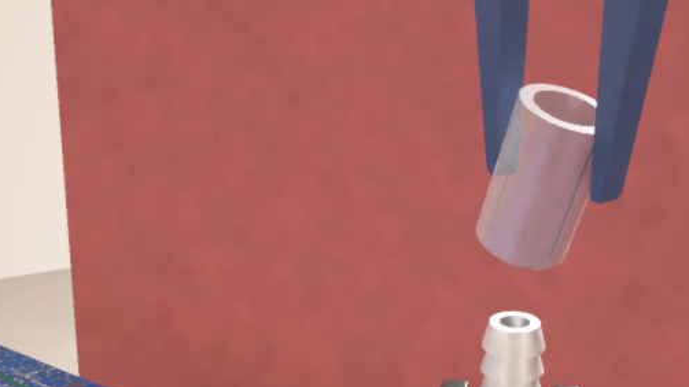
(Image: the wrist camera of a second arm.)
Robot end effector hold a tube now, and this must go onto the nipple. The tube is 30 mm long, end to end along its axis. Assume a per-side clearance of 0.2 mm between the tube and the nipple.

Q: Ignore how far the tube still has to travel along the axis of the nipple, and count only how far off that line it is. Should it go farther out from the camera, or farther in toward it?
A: Farther in toward the camera, 4.2 mm.
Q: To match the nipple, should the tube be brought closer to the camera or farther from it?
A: Closer
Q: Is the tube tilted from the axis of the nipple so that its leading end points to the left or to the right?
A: Left
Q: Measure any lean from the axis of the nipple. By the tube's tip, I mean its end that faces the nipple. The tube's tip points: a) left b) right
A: a
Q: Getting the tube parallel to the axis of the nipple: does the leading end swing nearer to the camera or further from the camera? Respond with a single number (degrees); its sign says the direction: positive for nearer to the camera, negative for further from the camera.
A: 14
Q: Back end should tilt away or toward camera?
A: away
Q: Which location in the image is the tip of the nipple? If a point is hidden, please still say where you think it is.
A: (514, 321)
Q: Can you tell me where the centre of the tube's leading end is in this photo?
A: (520, 241)
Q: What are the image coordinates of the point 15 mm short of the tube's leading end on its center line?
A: (543, 177)
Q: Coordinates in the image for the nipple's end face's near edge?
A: (514, 332)
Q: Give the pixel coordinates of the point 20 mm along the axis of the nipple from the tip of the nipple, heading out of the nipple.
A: (520, 226)
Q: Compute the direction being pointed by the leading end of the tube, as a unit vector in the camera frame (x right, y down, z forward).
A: [-0.27, 0.78, 0.56]
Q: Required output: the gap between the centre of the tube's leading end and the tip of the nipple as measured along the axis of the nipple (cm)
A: 1.56
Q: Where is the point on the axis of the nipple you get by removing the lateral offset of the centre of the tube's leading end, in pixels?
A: (518, 248)
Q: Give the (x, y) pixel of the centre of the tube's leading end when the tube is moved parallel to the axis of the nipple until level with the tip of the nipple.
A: (516, 313)
